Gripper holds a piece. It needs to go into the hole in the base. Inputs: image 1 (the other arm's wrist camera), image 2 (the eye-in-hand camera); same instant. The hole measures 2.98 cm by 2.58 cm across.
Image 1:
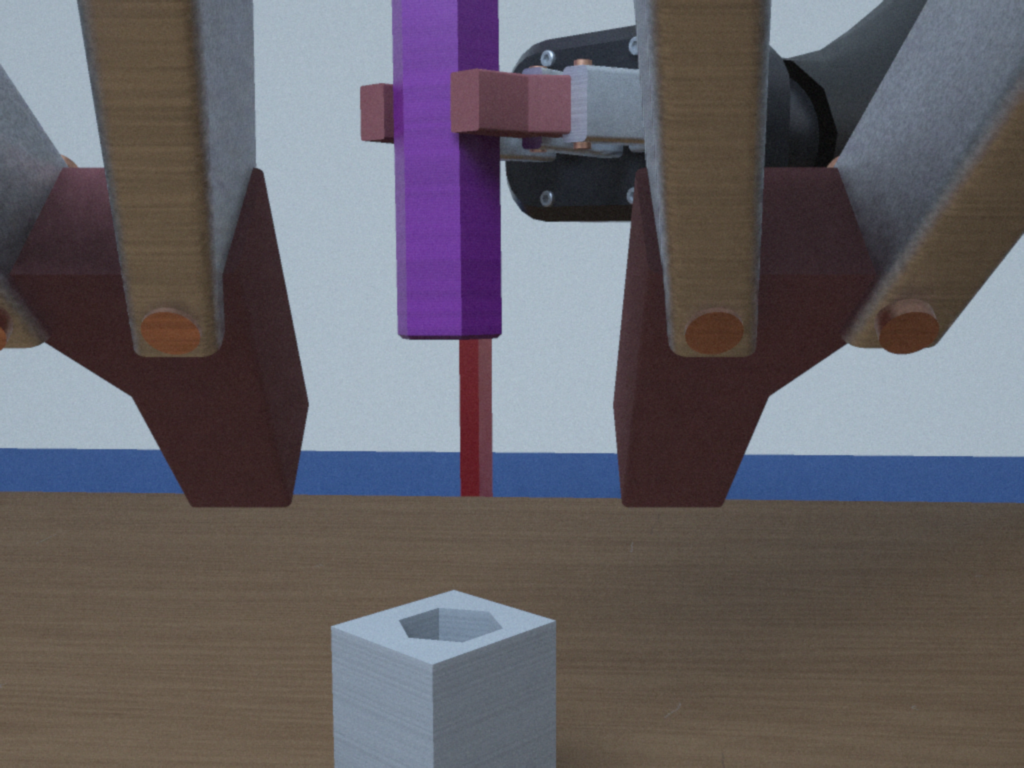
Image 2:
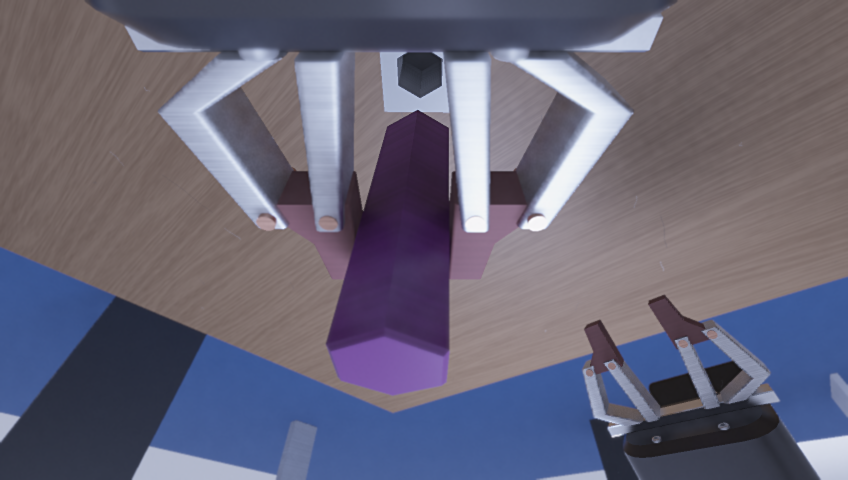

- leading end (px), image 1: [449, 338]
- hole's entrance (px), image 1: [450, 624]
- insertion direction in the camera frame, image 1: [0.00, 0.99, 0.11]
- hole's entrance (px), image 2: [419, 72]
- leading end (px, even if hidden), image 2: [418, 142]
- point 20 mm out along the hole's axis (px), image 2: [418, 86]
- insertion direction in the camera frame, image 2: [0.02, -0.70, 0.71]
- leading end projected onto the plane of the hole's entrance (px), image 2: [422, 73]
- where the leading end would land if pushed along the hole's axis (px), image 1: [452, 626]

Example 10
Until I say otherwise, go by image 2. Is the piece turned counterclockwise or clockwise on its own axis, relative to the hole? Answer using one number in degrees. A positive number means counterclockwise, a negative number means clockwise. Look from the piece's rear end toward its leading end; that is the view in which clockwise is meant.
0

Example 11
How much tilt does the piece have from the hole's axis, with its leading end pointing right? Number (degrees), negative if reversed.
+2

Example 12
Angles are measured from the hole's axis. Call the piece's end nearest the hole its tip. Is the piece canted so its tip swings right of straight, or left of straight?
Right

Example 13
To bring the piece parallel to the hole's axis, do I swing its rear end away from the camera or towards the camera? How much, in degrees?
1 deg away

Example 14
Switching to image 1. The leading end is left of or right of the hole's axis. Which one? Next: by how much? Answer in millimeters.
0.6 mm right

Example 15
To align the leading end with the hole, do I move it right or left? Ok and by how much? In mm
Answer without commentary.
0.6 mm left
